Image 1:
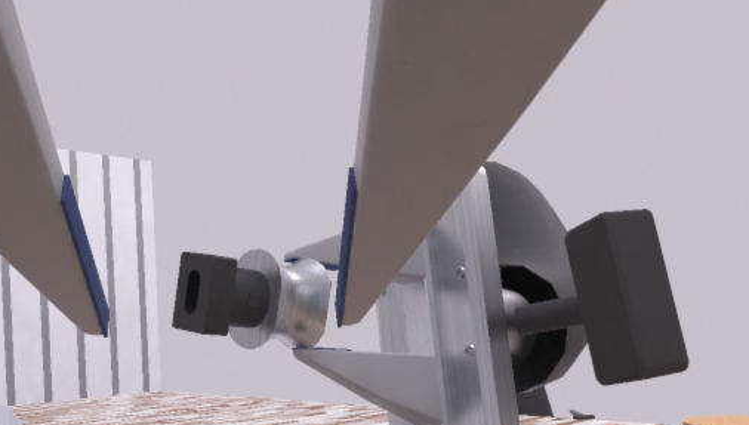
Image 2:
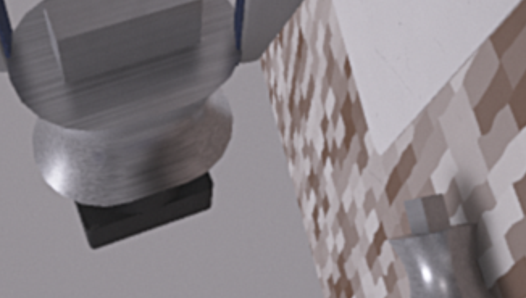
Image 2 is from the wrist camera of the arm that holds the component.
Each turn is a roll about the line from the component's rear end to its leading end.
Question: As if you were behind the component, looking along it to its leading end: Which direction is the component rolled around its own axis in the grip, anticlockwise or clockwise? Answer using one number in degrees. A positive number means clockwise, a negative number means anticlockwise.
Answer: -18

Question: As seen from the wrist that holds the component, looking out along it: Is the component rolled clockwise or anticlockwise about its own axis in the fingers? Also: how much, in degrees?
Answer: 18 deg anticlockwise

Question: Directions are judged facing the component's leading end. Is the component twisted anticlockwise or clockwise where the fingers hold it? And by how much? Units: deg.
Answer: 18 deg clockwise
